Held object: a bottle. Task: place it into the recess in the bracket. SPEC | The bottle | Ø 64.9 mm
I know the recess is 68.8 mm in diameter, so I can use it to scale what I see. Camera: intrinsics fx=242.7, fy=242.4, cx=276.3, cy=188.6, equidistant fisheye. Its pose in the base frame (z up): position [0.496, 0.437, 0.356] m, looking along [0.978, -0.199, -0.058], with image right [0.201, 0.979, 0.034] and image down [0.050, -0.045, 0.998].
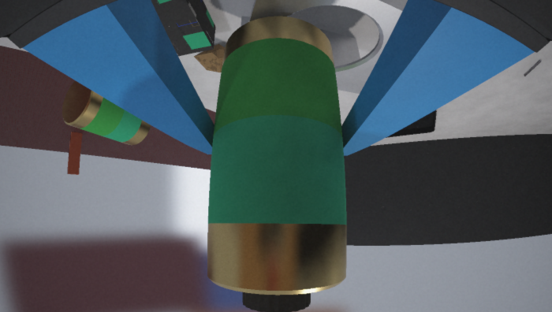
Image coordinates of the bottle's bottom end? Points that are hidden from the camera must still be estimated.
(278, 53)
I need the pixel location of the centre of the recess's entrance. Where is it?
(326, 45)
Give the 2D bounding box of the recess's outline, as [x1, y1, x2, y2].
[271, 7, 380, 71]
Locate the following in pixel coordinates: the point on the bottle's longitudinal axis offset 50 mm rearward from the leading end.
(277, 125)
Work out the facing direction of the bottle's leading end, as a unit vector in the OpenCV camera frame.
[0.01, -0.98, 0.18]
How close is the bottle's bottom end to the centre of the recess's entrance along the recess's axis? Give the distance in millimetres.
5.6 mm
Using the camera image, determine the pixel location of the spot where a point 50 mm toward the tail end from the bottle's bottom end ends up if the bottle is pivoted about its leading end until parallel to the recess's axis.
(281, 129)
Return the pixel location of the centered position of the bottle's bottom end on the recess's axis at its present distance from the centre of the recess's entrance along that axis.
(327, 52)
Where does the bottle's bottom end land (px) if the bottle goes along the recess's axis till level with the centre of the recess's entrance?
(278, 46)
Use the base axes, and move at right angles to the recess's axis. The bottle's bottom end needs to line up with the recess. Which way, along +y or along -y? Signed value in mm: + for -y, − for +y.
-29.7
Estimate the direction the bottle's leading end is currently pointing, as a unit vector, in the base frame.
[0.13, 0.02, -0.99]
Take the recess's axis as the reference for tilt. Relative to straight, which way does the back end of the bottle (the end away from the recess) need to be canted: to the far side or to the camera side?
Far side
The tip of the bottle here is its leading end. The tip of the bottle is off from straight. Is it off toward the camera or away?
away
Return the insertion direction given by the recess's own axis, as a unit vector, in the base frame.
[0.00, 0.00, -1.00]
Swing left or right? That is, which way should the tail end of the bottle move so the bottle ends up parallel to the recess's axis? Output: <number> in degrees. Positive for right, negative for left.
1
